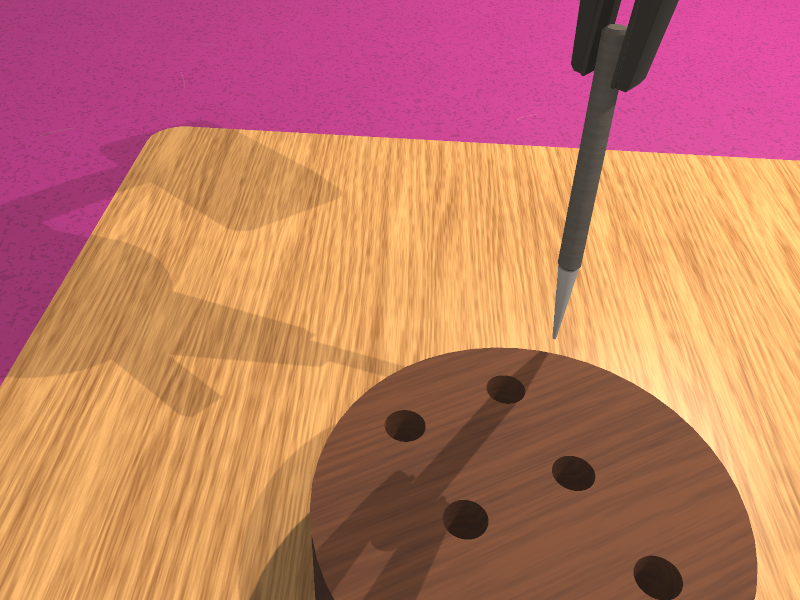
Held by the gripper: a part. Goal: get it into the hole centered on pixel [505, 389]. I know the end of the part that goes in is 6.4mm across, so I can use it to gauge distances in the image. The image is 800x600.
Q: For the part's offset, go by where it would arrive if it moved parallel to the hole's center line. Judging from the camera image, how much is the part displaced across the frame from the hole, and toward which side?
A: 11.4 mm toward the right

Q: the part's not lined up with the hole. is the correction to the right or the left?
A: to the left

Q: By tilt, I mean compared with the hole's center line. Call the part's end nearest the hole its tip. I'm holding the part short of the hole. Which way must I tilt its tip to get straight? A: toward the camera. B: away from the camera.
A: B

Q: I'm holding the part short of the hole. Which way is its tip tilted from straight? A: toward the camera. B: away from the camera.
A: A

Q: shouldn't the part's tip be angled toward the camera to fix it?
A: no

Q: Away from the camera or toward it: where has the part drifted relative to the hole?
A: Away from it

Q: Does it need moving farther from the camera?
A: No.
